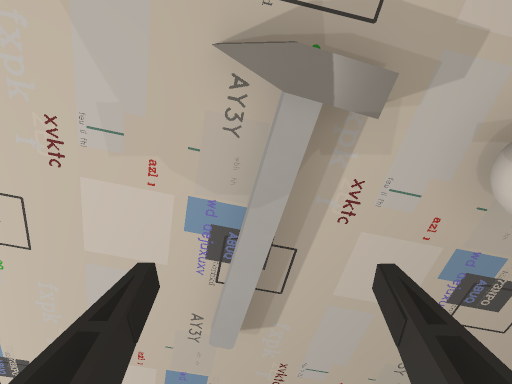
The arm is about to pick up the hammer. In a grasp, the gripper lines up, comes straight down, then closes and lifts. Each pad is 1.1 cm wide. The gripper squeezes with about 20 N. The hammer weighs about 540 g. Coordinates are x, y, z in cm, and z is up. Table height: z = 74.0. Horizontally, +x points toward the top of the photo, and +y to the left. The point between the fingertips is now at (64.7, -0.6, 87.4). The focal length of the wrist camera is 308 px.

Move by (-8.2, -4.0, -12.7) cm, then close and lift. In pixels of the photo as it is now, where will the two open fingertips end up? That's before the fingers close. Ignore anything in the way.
(267, 243) and (355, 244)

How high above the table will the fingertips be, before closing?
0.6 cm

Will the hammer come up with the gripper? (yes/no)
no
